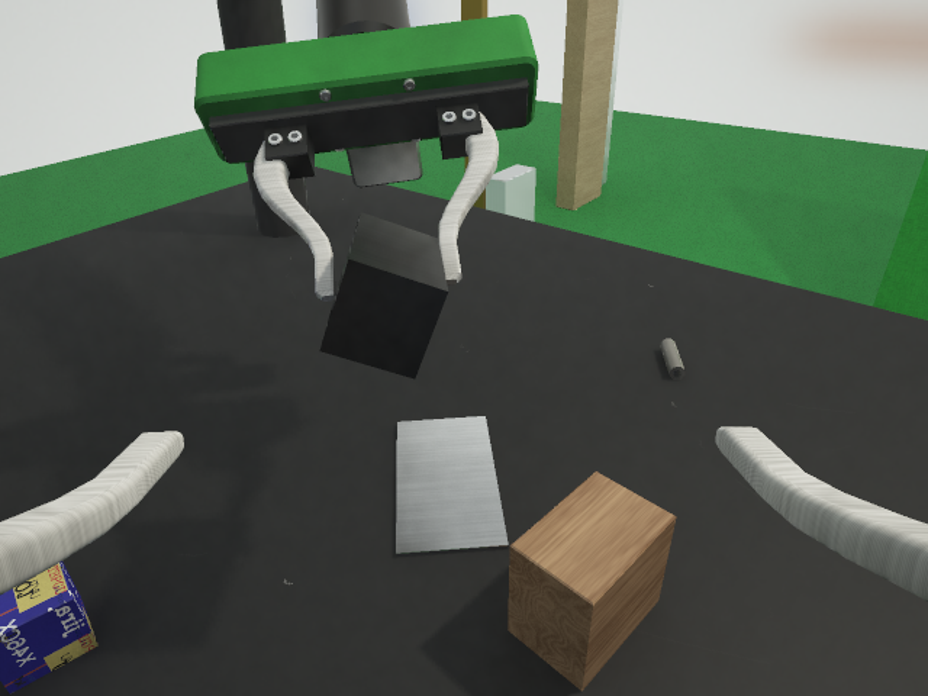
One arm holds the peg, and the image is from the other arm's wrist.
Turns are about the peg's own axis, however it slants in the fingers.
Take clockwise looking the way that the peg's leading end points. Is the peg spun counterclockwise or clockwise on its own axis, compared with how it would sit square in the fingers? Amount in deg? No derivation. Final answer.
counterclockwise, 27°
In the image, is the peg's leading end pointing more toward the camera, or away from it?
toward
